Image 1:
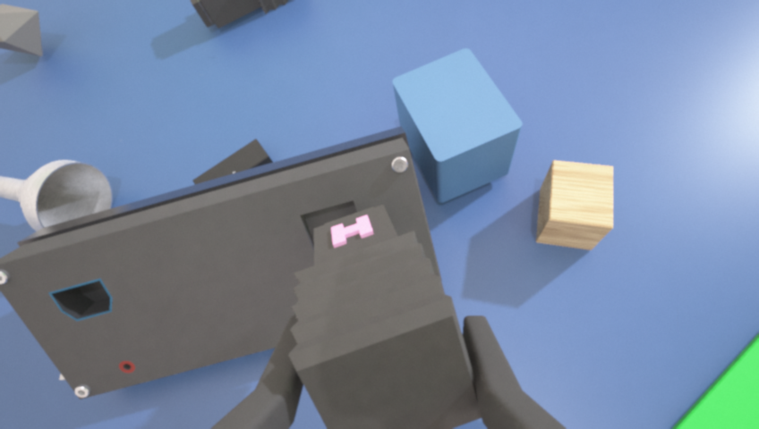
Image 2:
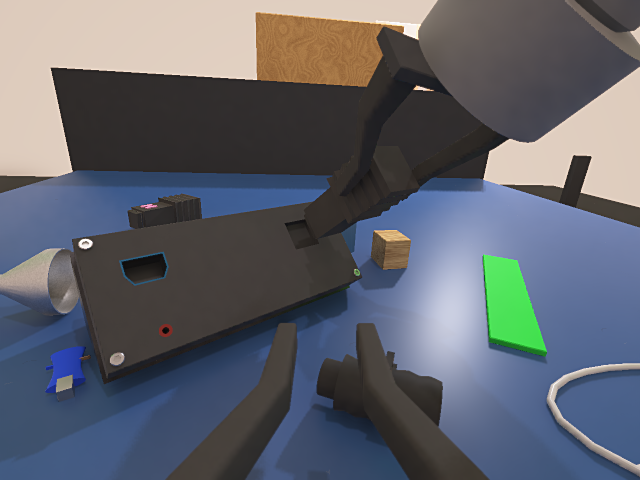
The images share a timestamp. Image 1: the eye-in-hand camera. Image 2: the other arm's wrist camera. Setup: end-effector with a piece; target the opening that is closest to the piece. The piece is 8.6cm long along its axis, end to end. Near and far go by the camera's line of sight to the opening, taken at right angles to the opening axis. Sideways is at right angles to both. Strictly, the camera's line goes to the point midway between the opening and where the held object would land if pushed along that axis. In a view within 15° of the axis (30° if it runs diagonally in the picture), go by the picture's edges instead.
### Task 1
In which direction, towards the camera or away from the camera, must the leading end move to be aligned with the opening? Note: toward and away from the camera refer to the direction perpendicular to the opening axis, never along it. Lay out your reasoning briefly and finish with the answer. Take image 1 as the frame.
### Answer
Image 1: leading end at (356, 236), opening at (335, 232)
Image 2: leading end at (317, 225), opening at (302, 233)
Let g be the gap along the axis, d the offset away from image 1's camera, and s the offset to the right in image 1
s ≈ 9.5 mm
In image 1 it looks 0.8 mm out along the axis: 0.41 g + 0.91 d - 0.06 s = 0.8
In image 2 it looks 14.0 mm out along the axis: 0.64 g - 0.53 d + 0.56 s = 14.0
Solving: g = 10.8 mm, d = -3.4 mm
So: Away
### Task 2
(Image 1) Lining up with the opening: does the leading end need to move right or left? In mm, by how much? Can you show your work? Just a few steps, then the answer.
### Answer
Leading end at (356, 236), opening at (335, 232)
Gap along the axis ≈ 10.8 mm
Pushed straight in, it lands at (356, 226)
Its miss has a component of 21.3 px right
Scale that way ≈ 2.25 px/mm
Offset = 21.3 / 2.25 = 9.5 mm
So: Left, 9.5 mm
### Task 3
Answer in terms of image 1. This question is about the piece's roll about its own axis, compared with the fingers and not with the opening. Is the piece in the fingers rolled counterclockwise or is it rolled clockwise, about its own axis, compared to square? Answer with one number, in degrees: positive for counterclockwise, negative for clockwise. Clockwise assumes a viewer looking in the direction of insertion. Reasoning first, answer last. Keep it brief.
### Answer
Across its leading end, its midline runs from (334, 244) to (379, 228)
Square in the fingers, that would run from (332, 238) to (380, 234)
So it's rolled about 17° counterclockwise
So: 17
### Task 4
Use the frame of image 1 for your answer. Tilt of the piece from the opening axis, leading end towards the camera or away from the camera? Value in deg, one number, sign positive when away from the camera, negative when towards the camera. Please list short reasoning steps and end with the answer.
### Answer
Leading end at (356, 236)
50 mm back along its center line: (373, 304)
If it were straight, that would be at (358, 303)
The difference has a component of 1.7 px away from the camera
At about 2.77 px/mm, that's 1.7 / 2.77 = 0.6 mm
Its tail end leans asin(0.6 / 50) = 1° that way, so its leading end points towards the camera
So: -1
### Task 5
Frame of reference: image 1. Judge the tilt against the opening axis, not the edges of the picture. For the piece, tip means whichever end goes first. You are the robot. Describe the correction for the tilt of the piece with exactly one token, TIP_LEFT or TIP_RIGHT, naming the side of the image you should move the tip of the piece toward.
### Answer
TIP_RIGHT
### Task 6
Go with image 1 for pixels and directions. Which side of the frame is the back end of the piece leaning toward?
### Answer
Right
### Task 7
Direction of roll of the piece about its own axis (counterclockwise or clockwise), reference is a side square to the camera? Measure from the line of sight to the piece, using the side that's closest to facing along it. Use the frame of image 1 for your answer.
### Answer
Counterclockwise
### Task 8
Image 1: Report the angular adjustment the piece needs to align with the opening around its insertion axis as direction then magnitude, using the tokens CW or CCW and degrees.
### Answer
CW 2
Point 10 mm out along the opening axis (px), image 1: (334, 241)
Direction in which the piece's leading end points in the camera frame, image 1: [-0.16, -0.38, 0.91]
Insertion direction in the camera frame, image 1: [-0.06, -0.36, 0.93]
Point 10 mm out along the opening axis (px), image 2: (307, 228)
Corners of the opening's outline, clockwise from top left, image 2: (284, 223), (307, 218), (319, 243), (296, 249)
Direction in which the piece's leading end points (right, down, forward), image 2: [-0.58, 0.40, 0.71]
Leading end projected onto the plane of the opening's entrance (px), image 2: (311, 231)
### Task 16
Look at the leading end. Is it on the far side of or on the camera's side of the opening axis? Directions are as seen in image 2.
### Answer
Far side
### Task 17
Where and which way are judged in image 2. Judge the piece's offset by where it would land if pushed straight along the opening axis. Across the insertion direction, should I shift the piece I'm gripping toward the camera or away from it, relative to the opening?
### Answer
I should shift it toward the camera.
